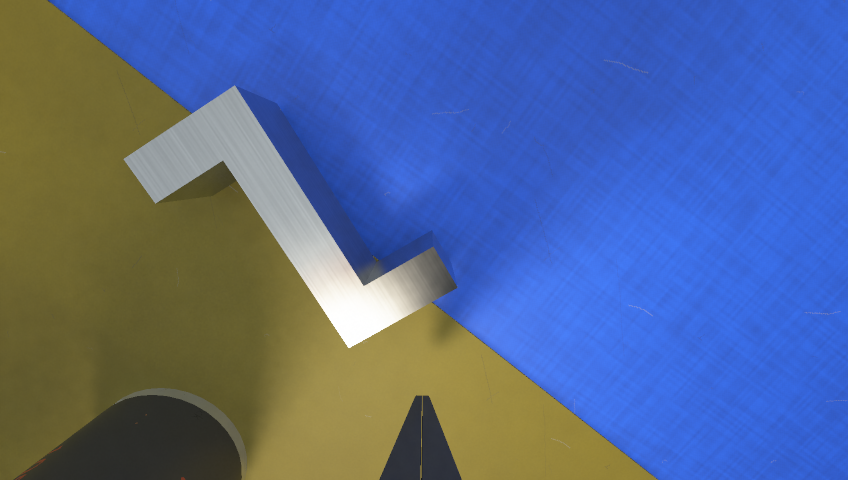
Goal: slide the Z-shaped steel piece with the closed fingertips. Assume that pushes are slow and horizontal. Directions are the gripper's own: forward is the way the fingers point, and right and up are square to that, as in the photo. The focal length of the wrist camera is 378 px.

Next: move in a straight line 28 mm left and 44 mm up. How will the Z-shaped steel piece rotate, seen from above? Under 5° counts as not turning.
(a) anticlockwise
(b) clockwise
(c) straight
c

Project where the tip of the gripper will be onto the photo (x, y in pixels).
(341, 278)

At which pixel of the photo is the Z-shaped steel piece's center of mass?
(310, 218)

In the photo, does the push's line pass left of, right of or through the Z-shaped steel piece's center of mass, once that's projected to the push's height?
Through it
